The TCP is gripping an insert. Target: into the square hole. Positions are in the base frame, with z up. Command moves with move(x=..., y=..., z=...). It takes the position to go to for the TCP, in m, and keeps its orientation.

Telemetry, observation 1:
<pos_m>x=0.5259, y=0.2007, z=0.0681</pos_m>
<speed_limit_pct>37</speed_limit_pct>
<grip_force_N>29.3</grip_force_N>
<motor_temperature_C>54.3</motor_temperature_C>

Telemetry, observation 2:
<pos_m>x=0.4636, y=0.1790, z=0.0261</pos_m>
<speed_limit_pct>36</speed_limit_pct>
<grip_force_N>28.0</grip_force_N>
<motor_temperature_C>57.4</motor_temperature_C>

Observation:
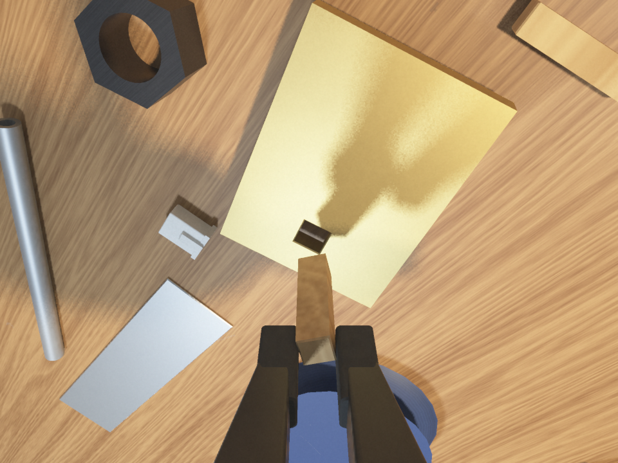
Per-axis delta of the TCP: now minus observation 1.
x=-0.0623, y=-0.0217, z=-0.0420

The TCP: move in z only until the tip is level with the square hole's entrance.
move(x=0.4636, y=0.1790, z=0.0130)
